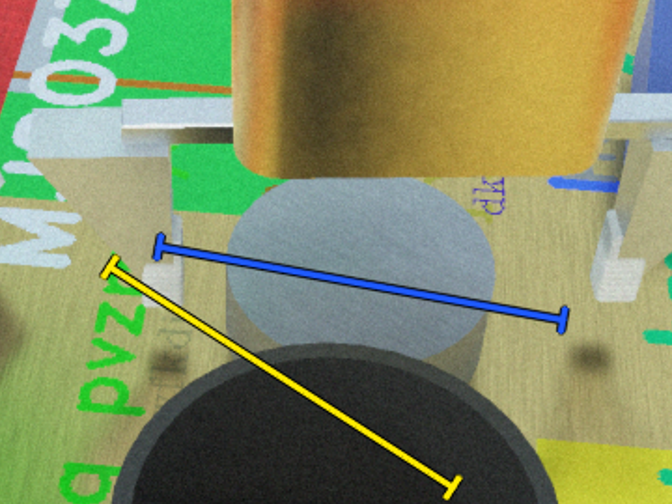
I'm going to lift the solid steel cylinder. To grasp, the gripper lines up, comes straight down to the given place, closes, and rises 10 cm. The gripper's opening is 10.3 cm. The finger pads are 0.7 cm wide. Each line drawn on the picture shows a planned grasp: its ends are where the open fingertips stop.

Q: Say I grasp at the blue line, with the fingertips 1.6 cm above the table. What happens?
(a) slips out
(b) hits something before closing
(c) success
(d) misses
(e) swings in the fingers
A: c
